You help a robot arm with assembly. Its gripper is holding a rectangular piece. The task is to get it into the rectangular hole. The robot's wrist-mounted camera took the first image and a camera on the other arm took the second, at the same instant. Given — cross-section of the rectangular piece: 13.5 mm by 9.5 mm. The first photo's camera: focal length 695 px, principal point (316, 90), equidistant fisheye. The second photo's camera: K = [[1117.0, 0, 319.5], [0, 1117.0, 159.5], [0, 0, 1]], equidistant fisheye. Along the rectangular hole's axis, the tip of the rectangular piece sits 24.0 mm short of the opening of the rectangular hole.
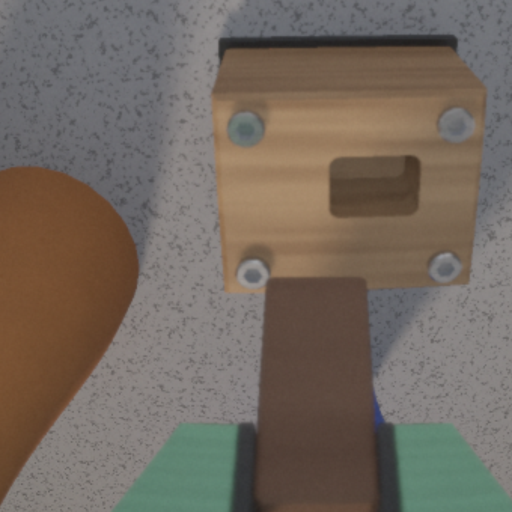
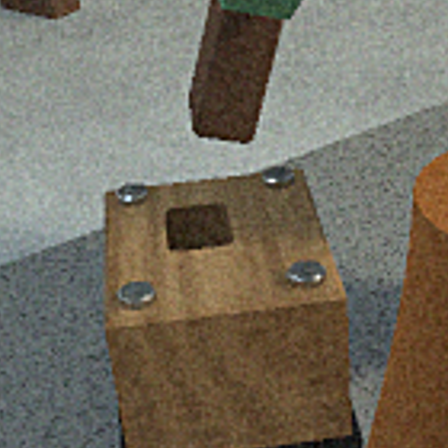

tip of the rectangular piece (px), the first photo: (316, 294)
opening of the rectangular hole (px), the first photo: (374, 187)
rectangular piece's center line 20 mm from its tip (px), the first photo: (316, 421)
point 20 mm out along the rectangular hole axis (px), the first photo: (390, 248)
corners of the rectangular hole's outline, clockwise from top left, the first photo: (329, 157), (421, 154), (418, 215), (328, 218)
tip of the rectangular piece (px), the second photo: (218, 123)
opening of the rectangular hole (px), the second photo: (197, 226)
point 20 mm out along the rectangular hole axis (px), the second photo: (186, 122)
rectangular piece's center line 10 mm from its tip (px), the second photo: (232, 65)
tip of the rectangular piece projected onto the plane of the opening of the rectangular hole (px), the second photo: (231, 254)
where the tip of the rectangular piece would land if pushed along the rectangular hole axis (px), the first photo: (310, 214)
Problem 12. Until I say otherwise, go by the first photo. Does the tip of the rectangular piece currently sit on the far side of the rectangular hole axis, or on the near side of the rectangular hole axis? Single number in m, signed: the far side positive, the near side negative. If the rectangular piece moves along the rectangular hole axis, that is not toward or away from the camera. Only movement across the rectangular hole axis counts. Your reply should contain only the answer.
0.0031
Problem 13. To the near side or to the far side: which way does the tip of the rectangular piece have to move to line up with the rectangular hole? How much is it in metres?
near side, 0.0031 m
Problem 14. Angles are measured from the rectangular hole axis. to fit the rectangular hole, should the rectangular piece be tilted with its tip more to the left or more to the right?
left
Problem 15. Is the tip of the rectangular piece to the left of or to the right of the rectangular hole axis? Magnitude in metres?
left, 0.0113 m
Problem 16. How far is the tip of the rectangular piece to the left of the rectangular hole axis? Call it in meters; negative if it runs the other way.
0.0113
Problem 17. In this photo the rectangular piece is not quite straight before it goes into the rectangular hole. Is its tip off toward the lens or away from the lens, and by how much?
Toward the lens, 16°
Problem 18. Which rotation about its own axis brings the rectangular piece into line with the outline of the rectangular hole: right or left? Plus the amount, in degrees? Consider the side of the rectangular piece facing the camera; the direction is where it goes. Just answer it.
0°
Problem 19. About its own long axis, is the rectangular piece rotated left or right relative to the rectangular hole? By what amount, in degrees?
0°
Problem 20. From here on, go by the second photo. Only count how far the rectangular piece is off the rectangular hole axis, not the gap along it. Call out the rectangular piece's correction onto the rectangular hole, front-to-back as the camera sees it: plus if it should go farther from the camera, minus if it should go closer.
+10.6 mm
